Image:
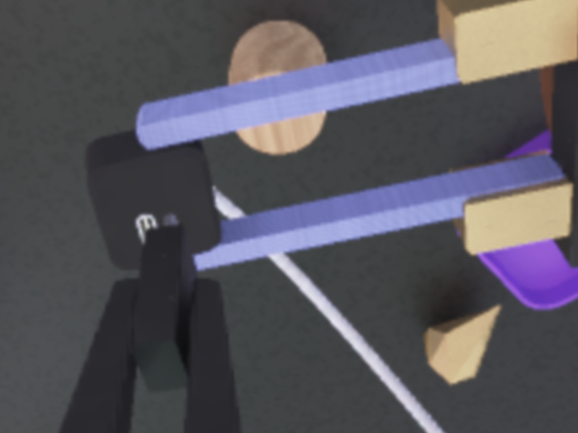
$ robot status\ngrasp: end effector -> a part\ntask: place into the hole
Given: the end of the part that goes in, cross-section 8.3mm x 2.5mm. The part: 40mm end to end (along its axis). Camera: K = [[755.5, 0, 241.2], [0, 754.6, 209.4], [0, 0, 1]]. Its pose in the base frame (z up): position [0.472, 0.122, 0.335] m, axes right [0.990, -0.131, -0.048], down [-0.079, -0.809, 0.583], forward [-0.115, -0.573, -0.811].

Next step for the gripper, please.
Tilt the part's rear end 11° right, pivoting on its tip. Turn it 3° clockwise, as seen from its rear end. Move the part 5.8 mm left and 11.7 mm to the far side. Then slide it straight in.
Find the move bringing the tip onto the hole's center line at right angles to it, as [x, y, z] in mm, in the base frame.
[-6.0, -11.5, 1.5]
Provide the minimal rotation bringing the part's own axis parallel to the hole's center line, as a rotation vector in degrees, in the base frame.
[-2, 11, 0]
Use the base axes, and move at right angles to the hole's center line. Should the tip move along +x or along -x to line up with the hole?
-x
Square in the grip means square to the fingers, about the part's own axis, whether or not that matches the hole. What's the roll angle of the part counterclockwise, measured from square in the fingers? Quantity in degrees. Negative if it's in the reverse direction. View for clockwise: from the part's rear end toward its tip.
12
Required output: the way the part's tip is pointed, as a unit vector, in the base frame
[-0.06, 0.03, -1.00]
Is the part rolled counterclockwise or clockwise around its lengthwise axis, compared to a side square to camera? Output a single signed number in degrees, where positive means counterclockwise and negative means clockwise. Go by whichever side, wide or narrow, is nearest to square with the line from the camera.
18
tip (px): (173,228)
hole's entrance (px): (148,231)
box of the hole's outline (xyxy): [139, 216, 156, 245]
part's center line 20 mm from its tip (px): (168,290)
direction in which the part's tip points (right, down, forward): [-0.02, -0.60, 0.80]
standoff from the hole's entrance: 17.3 mm
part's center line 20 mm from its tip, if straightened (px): (186,285)
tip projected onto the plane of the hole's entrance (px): (164,187)
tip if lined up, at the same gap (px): (156,274)
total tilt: 11°
